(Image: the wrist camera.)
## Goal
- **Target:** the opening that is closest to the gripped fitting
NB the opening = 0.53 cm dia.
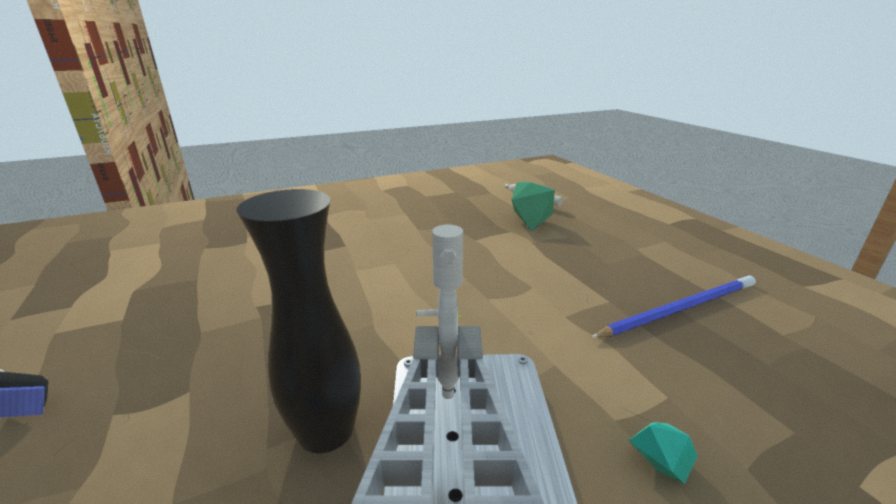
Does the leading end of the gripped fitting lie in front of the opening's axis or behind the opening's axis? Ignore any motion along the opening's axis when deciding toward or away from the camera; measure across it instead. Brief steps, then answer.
Tip at (448,394), opening at (452,436)
Gap along the axis ≈ 26.2 mm
Pushed straight in, it lands at (448,442)
Its miss has a component of 6.2 px toward the viewer
Scale that way ≈ 2.06 px/mm
Offset = 6.2 / 2.06 = 3.0 mm
=> in front
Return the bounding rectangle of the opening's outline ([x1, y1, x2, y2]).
[446, 431, 458, 441]
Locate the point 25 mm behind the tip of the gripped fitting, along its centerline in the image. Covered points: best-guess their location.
(447,342)
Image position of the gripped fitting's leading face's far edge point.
(448,390)
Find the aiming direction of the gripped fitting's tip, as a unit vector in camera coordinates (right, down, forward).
[0.00, 0.89, 0.46]
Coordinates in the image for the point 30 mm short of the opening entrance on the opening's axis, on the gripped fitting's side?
(452,381)
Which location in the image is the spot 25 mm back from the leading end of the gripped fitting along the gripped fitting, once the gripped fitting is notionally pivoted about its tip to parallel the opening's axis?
(448,342)
